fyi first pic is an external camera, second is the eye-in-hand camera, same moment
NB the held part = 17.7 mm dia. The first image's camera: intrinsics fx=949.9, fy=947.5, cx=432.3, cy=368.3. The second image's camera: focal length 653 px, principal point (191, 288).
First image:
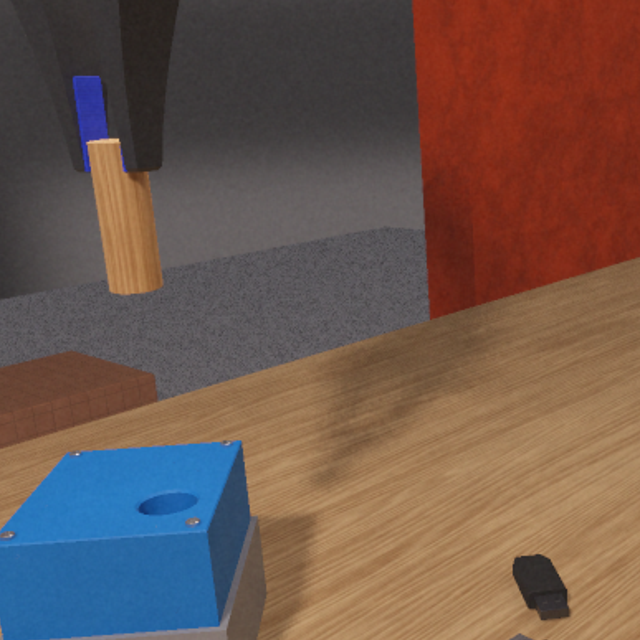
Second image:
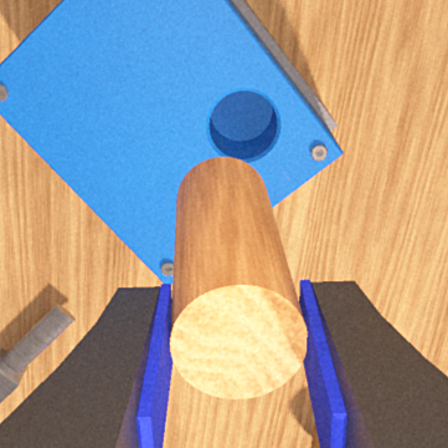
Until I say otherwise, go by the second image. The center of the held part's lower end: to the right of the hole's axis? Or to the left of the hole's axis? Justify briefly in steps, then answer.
Tip at (222, 200), hole at (243, 126)
Gap along the axis ≈ 76.7 mm
Pushed straight in, it lands at (221, 111)
Its miss has a component of 22.2 px to the left
Scale that way ≈ 3.34 px/mm
Offset = 22.2 / 3.34 = 6.6 mm
Answer: Left

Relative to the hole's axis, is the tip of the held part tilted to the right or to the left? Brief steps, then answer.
Tip at (222, 200)
30 mm back along its center line: (230, 274)
If it were straight, that would be at (222, 268)
The difference has a component of 8.3 px to the right
At about 6.49 px/mm, that's 8.3 / 6.49 = 1.3 mm
Its tail end leans asin(1.3 / 30) = 2° that way, so its tip points to the left
Answer: Left

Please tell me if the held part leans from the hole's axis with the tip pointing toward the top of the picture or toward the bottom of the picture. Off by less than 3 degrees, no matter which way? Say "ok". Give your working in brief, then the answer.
Tip at (222, 200)
30 mm back along its center line: (230, 274)
If it were straight, that would be at (222, 268)
The difference has a component of 5.6 px toward the bottom of the picture
At about 5.84 px/mm, that's 5.6 / 5.84 = 1.0 mm
Its tail end leans asin(1.0 / 30) = 2° that way, so its tip points toward the top of the picture
Answer: ok

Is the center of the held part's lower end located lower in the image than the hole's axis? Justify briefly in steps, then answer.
Tip at (222, 200), hole at (243, 126)
Gap along the axis ≈ 76.7 mm
Pushed straight in, it lands at (221, 111)
Its miss has a component of 14.4 px toward the top of the picture
Scale that way ≈ 3.37 px/mm
Offset = 14.4 / 3.37 = 4.3 mm
Answer: No
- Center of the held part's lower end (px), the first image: (136, 287)
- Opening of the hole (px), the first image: (167, 501)
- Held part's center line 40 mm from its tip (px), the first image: (119, 169)
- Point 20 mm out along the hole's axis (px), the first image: (160, 449)
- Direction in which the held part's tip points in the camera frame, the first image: [0.04, 0.94, 0.33]
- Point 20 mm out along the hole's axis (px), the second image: (245, 144)
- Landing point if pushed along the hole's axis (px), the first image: (165, 493)

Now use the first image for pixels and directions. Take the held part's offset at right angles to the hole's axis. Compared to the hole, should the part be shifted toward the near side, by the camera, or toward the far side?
Toward the near side, 7.9 mm.

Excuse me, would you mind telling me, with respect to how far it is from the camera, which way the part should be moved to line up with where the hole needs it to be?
Nearer the camera
